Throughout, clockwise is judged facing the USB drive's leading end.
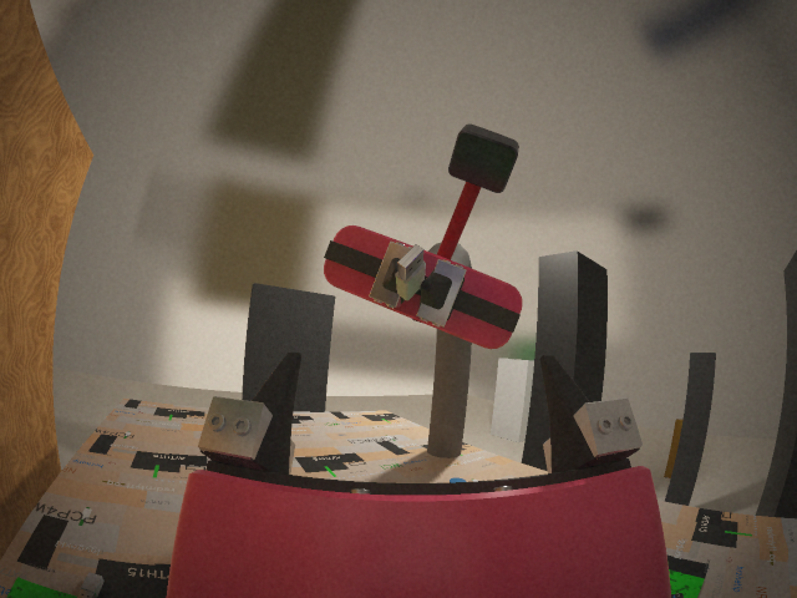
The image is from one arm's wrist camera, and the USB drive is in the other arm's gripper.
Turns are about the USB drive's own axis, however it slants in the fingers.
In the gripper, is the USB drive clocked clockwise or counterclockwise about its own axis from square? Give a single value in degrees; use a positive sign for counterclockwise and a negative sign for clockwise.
-18
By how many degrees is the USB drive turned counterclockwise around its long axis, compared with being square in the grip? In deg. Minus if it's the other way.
-18
